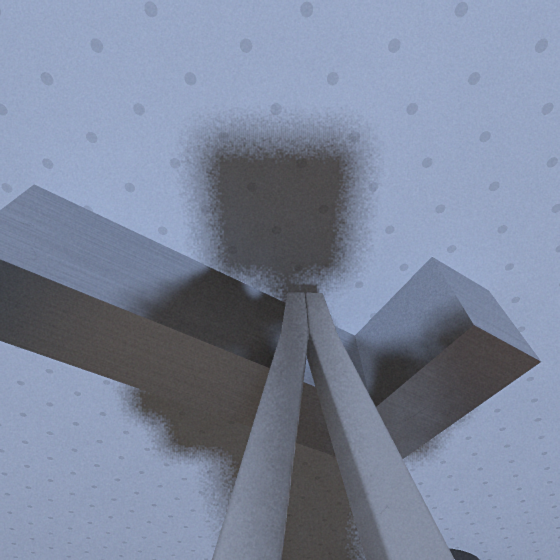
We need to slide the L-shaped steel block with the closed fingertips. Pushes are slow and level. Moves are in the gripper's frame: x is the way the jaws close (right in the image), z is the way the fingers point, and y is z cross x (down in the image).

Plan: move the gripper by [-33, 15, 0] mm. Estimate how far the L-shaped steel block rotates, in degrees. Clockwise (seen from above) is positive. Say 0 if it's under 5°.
-16

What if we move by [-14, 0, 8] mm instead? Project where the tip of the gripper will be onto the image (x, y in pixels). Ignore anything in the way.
[257, 289]
